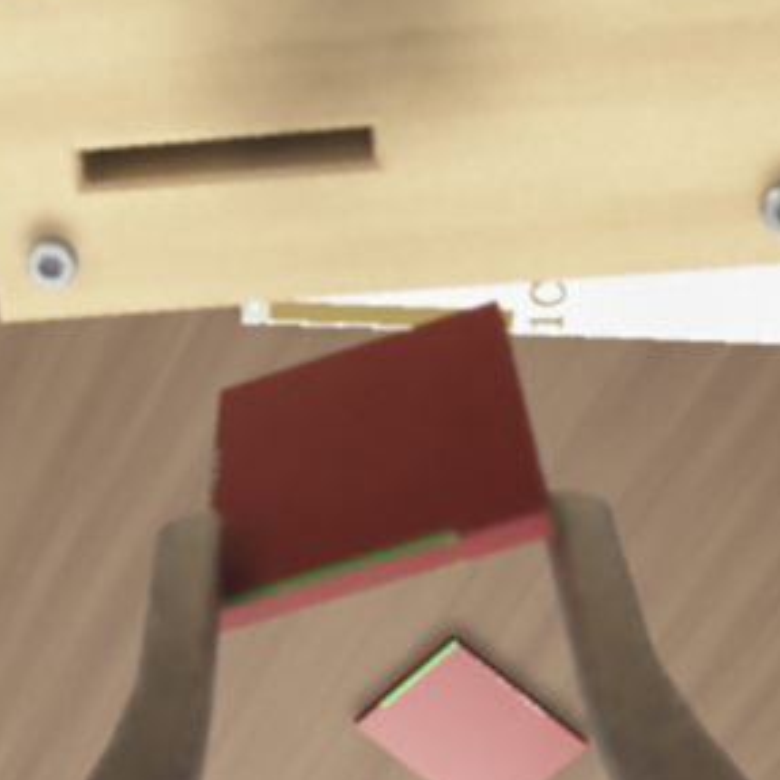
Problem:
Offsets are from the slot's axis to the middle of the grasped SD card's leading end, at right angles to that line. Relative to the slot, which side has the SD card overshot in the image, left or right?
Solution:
Right
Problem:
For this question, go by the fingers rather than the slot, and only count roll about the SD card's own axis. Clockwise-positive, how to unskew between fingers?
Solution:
+16°
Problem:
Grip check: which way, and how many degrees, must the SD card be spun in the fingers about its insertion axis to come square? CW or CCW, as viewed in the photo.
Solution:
CW 16°
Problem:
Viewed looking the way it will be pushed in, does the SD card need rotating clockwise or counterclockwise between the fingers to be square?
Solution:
clockwise
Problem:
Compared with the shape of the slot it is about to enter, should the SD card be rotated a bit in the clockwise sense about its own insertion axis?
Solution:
Yes
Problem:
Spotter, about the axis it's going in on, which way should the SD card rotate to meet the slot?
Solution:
Clockwise
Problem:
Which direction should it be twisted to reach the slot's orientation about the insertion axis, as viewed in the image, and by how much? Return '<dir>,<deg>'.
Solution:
clockwise,16
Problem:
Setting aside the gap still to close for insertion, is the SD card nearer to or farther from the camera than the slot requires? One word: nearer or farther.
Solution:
farther
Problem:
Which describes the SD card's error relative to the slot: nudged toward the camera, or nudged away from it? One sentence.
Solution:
It's nudged away from the camera.
